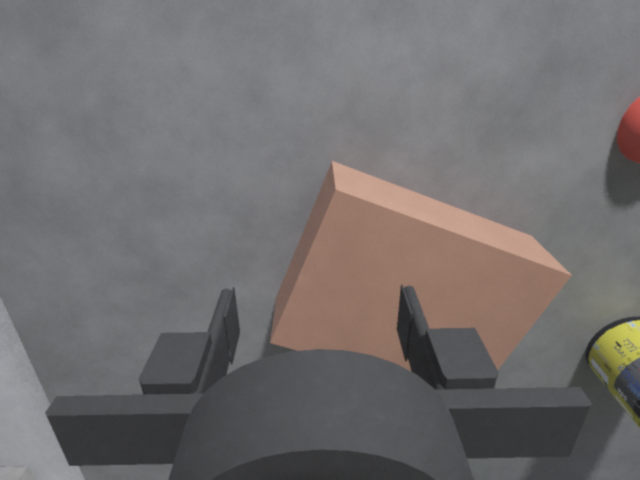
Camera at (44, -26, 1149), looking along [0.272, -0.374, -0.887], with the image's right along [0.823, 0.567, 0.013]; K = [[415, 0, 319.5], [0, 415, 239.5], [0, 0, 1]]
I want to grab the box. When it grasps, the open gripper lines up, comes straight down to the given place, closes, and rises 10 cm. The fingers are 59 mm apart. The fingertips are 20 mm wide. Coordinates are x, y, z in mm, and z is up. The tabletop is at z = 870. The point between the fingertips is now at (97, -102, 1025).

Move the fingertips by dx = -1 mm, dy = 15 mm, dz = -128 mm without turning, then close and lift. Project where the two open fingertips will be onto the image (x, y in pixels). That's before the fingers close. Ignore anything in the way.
(281, 168) and (375, 167)

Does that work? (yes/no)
no

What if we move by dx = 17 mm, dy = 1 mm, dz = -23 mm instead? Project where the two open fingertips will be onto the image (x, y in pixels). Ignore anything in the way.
(283, 293) and (421, 291)

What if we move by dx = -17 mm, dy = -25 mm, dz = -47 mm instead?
(196, 268) and (319, 266)
